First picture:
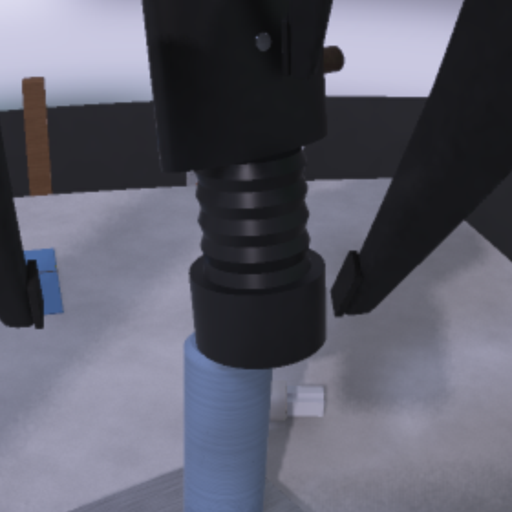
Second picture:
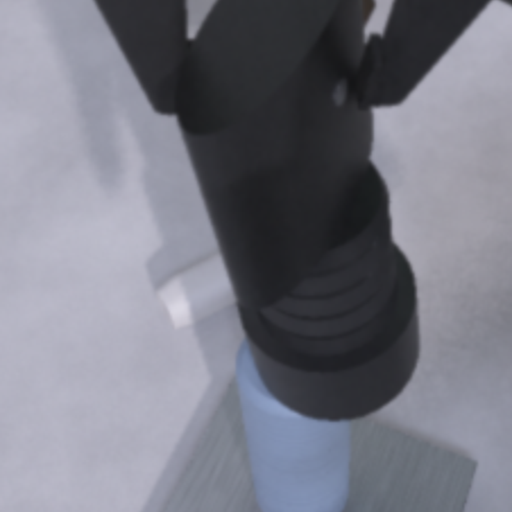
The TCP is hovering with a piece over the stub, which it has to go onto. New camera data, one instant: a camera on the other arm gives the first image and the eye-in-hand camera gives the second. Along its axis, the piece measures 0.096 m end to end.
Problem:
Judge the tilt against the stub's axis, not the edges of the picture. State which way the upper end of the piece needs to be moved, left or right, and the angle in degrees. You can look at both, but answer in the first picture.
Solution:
Right, 5 degrees
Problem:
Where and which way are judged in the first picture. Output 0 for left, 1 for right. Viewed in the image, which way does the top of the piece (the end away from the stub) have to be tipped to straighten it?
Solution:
1
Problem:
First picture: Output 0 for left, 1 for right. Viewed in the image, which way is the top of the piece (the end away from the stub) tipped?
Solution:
0
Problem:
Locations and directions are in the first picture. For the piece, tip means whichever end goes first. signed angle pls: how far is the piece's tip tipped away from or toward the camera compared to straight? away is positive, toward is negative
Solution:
-2°
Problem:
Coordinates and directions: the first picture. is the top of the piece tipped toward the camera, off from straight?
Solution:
no
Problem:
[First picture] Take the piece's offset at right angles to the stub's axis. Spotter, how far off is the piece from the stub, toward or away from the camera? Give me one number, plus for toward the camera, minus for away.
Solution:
+3.6 mm
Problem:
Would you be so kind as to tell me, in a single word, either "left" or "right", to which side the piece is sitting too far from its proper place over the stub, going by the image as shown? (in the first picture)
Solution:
right
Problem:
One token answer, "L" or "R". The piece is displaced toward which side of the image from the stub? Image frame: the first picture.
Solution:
R
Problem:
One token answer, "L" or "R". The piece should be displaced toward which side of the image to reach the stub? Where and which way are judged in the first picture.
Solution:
L
